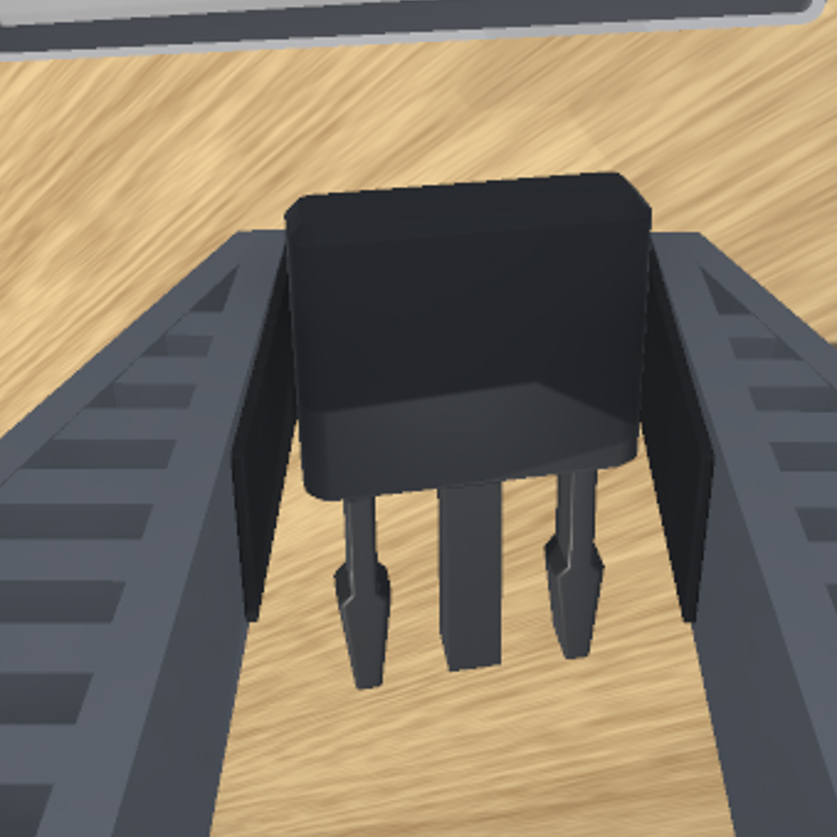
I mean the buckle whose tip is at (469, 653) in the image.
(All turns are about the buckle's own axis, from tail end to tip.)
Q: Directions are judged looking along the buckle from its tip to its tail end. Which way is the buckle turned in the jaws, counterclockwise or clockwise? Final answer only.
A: clockwise
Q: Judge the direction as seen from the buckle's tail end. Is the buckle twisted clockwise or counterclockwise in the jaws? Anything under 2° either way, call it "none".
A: counterclockwise
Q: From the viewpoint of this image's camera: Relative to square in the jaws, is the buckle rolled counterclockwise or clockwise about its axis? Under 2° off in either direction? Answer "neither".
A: counterclockwise
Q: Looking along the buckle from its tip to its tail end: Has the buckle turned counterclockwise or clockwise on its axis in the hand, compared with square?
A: clockwise
